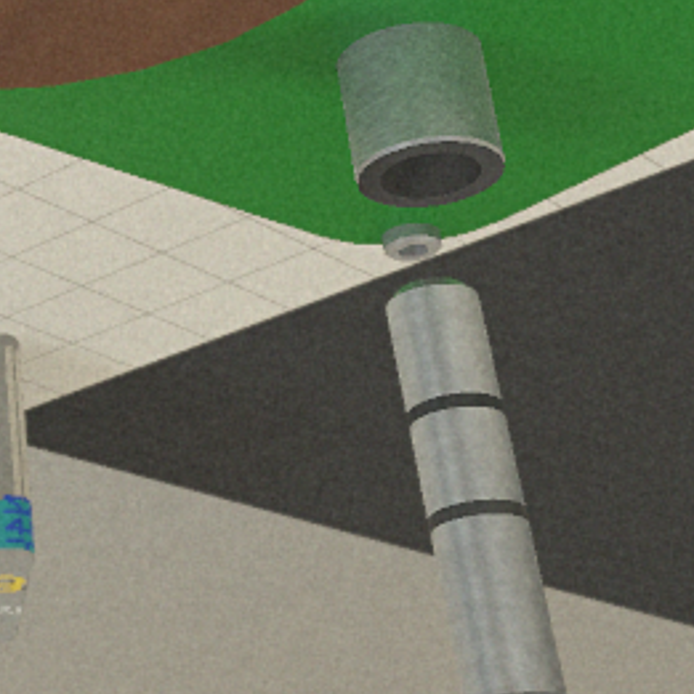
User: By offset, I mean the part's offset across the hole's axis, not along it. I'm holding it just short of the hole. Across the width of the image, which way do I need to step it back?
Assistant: To the right.
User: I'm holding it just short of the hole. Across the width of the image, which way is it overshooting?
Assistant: To the left.
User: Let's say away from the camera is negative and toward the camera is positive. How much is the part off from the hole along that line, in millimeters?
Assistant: -2.2 mm
